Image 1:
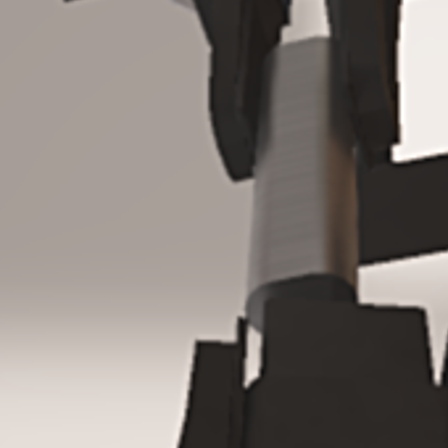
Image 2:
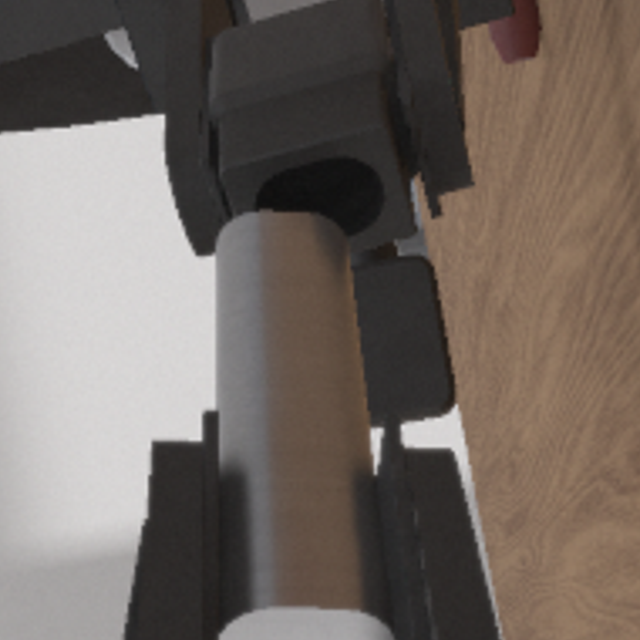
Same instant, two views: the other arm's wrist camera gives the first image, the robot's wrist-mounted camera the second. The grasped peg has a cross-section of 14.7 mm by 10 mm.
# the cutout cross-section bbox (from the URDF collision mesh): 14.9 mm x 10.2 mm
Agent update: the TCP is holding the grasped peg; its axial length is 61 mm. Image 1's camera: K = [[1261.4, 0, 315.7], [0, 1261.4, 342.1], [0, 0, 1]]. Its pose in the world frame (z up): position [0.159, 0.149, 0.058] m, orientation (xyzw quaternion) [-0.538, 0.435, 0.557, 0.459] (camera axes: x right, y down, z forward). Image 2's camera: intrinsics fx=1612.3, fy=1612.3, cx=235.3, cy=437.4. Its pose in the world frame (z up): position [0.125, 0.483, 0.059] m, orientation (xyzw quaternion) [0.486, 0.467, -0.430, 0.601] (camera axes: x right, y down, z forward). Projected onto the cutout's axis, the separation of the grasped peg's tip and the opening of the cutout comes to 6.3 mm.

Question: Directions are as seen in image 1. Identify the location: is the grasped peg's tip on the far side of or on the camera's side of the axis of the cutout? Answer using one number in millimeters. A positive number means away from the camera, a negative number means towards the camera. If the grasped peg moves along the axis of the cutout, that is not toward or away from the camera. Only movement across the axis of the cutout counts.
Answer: -1.7
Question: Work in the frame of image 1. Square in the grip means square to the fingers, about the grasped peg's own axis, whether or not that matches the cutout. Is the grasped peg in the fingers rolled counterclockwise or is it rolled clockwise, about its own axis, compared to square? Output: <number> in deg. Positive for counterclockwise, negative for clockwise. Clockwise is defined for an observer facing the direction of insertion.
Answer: 0
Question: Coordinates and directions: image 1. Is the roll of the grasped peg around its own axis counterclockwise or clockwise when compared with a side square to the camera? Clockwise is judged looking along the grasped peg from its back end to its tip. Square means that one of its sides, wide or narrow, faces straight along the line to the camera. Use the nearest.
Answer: clockwise
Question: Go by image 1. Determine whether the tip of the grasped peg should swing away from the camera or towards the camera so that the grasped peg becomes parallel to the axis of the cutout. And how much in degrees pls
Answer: towards, 3°
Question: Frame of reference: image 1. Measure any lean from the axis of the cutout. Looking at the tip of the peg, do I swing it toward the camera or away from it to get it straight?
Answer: Toward
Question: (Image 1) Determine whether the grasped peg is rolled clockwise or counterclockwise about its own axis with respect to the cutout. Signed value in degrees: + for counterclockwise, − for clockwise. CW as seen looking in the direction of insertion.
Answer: -20
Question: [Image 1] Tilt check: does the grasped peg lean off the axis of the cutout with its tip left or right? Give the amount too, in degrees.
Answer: left, 1°
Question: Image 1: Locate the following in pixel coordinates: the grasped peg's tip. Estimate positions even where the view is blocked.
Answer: [302, 307]
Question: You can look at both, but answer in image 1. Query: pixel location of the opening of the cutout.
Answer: [340, 349]
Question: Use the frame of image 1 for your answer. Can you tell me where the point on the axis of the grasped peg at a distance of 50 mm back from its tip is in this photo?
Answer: [306, 101]
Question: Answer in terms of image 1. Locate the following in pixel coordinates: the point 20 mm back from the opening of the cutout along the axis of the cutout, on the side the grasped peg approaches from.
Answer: [337, 255]
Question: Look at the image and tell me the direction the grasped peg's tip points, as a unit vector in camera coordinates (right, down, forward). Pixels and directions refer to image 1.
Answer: [-0.01, 0.66, -0.75]
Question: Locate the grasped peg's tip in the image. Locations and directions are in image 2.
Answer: [282, 251]
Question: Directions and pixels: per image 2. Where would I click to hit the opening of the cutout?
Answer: [319, 203]
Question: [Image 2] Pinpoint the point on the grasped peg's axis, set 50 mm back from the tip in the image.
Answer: [300, 561]
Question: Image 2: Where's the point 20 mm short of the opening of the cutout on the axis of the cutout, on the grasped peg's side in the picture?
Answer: [325, 295]
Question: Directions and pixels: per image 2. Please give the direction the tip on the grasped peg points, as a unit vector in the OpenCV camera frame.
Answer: [-0.01, -0.62, 0.78]
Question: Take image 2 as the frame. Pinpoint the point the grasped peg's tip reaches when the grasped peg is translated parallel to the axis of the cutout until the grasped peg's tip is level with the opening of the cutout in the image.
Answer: [281, 223]
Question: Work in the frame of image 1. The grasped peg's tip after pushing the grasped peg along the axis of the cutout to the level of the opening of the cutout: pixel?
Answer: [301, 338]
